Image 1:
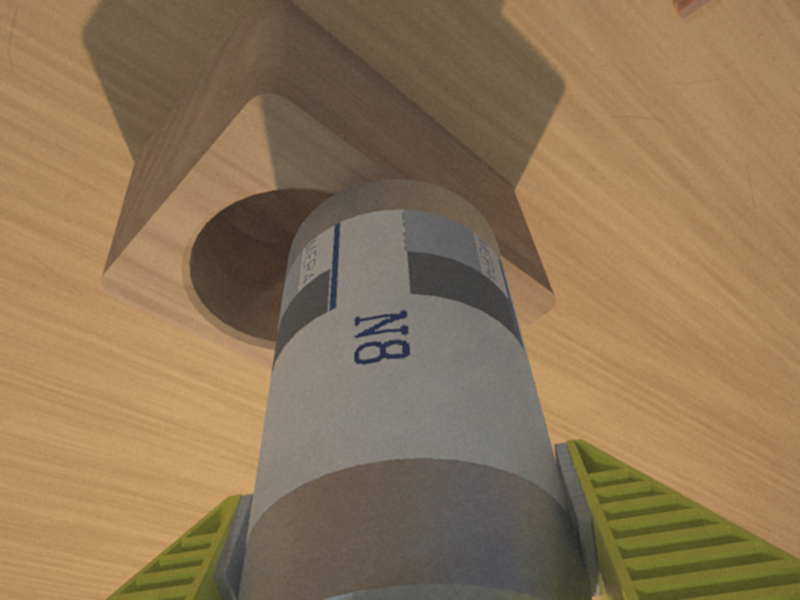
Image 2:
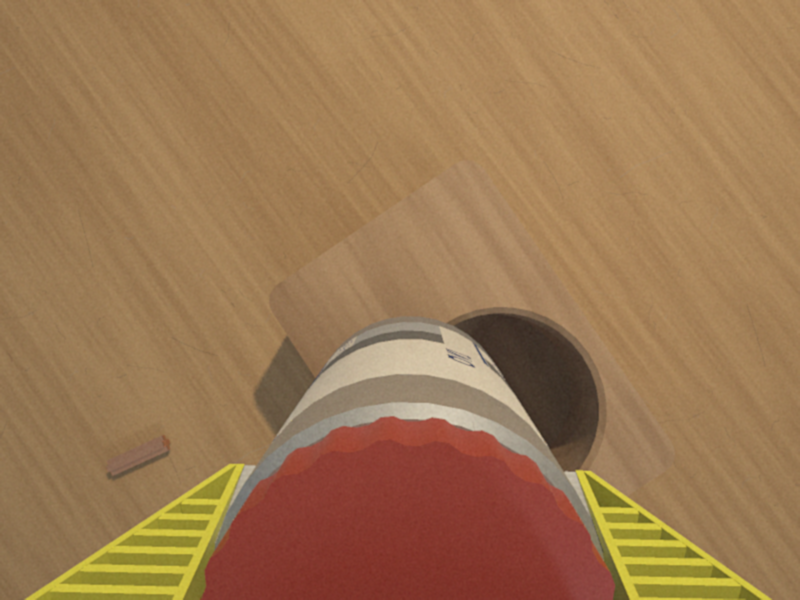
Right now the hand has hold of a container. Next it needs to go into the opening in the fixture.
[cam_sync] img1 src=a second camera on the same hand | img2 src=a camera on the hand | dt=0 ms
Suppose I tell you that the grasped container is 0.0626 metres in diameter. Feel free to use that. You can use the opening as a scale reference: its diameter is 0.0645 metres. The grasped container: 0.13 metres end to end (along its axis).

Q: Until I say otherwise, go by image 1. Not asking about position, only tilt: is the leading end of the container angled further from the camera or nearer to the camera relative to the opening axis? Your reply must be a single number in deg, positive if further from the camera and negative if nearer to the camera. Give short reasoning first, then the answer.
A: If it were straight, the container would be seen about 43° from end-on
It's seen about 37° from end-on
Its rear end leans 43 - 37 = 6° nearer to the camera, so its leading end points further from the camera
=> +6
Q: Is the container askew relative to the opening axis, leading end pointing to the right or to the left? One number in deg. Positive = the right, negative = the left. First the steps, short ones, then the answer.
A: Leading end at [394, 268]
50 mm back along its center line: [401, 391]
If it were straight, that would be at [415, 404]
The difference has a component of 14.1 px to the left
At about 4.07 px/mm, that's 14.1 / 4.07 = 3.5 mm
Its rear end leans asin(3.5 / 50) = 4° that way, so its leading end points to the right
=> +4
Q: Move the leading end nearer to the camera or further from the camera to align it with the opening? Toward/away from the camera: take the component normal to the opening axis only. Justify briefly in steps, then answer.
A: Leading end at [394, 268], opening at [297, 278]
Gap along the axis ≈ 5.4 mm
Pushed straight in, it lands at [392, 256]
Its miss has a component of 14.9 px nearer to the camera
Scale that way ≈ 2.42 px/mm
Offset = 14.9 / 2.42 = 6.2 mm
=> further
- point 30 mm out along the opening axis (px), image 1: [298, 352]
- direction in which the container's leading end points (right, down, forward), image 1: [-0.04, -0.63, 0.77]
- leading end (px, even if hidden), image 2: [410, 410]
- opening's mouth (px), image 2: [501, 410]
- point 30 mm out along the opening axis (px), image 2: [510, 424]
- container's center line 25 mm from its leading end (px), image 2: [409, 432]
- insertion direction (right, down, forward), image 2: [0.06, 0.03, 1.00]
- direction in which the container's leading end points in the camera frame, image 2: [0.02, -0.09, 1.00]
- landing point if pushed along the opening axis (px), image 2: [411, 408]
